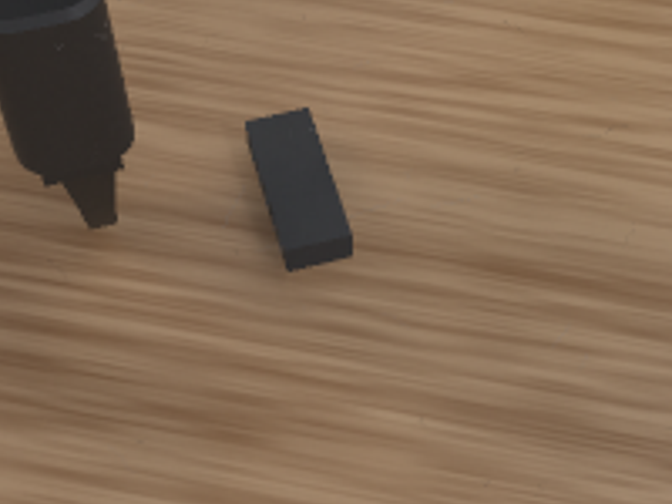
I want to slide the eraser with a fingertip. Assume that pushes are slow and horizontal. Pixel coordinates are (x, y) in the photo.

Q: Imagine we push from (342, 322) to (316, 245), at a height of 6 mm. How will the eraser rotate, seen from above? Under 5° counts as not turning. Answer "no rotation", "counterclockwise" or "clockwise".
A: no rotation
